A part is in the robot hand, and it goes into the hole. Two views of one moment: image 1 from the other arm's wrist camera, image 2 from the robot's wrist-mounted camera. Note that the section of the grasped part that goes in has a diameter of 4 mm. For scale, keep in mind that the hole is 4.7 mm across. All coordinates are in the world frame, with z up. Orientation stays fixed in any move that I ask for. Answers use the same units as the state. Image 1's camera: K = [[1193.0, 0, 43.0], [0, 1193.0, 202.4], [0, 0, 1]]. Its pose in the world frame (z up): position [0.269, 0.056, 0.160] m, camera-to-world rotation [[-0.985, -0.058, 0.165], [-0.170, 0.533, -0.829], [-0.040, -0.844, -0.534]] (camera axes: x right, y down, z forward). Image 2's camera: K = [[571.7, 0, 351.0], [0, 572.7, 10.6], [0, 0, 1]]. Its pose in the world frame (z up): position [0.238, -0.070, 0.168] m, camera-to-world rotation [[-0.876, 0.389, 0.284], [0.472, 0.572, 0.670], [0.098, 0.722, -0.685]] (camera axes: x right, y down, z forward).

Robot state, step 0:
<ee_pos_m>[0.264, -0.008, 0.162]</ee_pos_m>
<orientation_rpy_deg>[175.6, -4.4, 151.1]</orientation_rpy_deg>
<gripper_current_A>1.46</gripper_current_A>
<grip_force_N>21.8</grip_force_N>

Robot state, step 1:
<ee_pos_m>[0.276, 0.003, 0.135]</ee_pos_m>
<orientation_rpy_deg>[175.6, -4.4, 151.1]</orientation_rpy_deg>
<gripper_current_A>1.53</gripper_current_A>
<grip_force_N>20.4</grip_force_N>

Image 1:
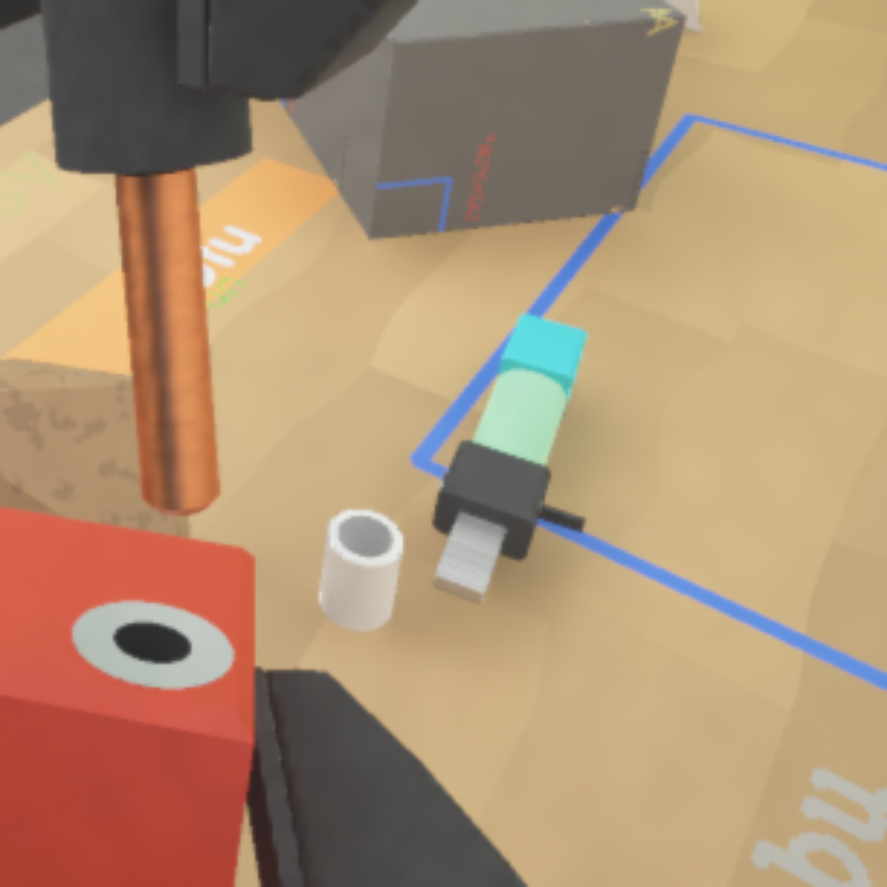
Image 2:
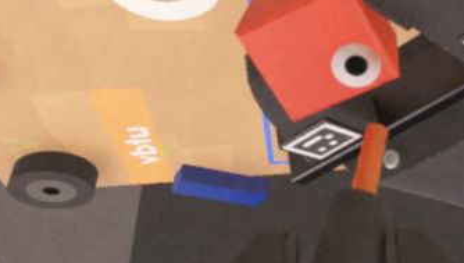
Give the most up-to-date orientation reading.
[175.6, -4.4, 151.1]
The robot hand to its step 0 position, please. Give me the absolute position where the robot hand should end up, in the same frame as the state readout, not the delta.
[0.264, -0.008, 0.162]
